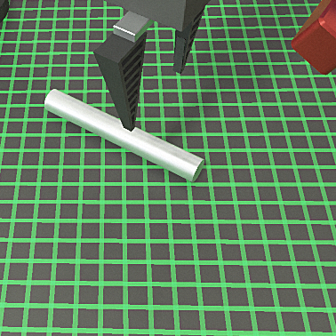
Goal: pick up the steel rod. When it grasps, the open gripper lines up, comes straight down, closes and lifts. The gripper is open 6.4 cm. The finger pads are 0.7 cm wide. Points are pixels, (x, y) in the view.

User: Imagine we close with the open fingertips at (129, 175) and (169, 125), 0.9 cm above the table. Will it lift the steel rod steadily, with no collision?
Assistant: Yes.
